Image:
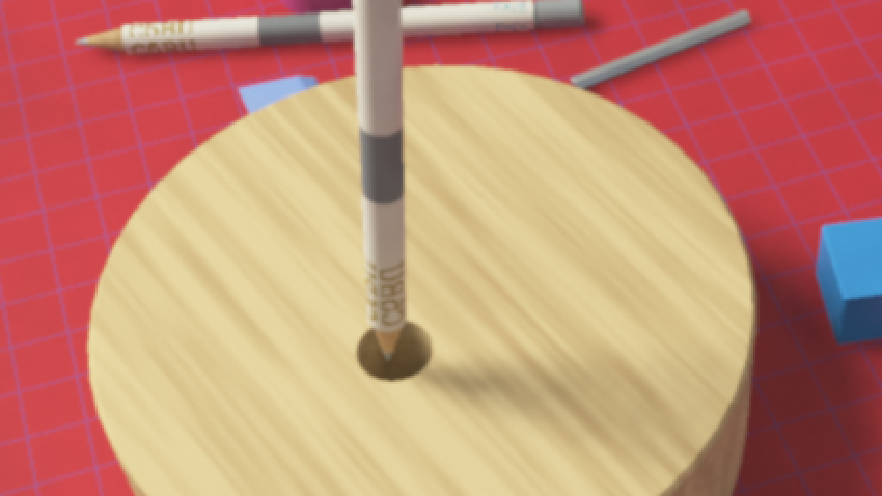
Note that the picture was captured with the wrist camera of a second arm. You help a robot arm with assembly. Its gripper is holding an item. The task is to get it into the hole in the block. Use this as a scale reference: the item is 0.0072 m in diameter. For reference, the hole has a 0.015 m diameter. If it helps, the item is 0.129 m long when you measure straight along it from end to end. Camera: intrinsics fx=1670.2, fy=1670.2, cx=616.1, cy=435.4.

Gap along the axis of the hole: 4 mm
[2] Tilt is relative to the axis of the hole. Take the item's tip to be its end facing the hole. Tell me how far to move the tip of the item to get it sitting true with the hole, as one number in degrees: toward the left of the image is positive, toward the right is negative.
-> -6°
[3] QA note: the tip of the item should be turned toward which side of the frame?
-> Right
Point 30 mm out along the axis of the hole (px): [374, 251]
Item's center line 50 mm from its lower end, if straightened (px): [351, 181]
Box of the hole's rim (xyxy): [356, 319, 433, 381]
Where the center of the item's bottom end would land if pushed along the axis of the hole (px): [390, 370]
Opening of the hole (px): [394, 350]
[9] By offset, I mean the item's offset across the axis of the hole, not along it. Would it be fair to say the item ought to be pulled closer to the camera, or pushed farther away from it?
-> pushed
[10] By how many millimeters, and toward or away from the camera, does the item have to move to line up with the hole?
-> 5 mm away from the camera.
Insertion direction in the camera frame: [0.01, 0.55, 0.83]
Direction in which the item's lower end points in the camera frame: [-0.09, 0.58, 0.81]
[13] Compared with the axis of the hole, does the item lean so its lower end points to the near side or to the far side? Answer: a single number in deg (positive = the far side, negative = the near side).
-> -1
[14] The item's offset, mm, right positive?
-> -1 mm
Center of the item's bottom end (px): [388, 358]
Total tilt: 6 degrees
